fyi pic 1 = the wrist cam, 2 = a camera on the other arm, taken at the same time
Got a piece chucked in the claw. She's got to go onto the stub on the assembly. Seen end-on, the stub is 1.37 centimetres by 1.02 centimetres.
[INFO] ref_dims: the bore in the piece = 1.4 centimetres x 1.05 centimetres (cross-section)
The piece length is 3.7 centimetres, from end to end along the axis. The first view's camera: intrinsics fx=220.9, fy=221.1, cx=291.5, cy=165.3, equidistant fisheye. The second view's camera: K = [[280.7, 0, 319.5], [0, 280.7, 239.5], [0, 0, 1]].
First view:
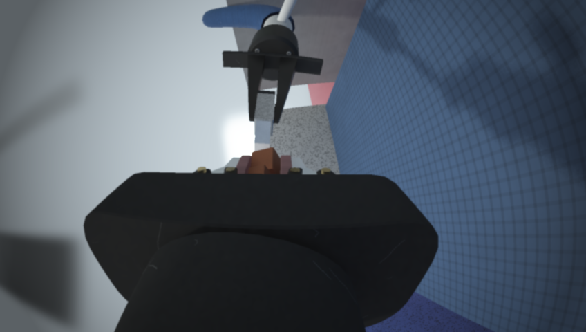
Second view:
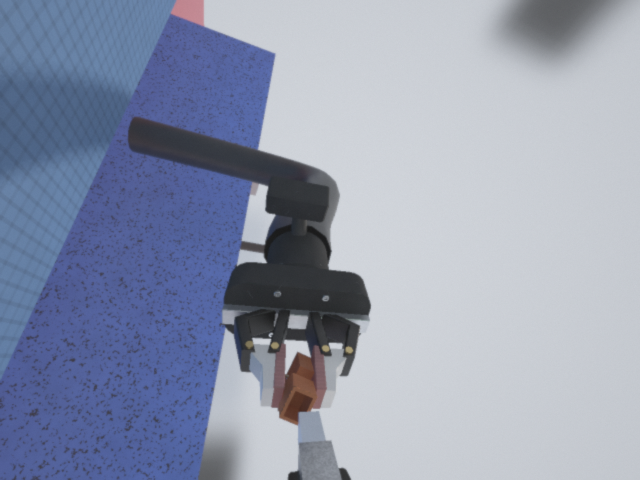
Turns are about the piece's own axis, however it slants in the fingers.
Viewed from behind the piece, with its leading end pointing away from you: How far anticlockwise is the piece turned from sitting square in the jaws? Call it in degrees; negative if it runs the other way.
+21
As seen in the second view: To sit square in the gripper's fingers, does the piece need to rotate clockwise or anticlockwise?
anticlockwise
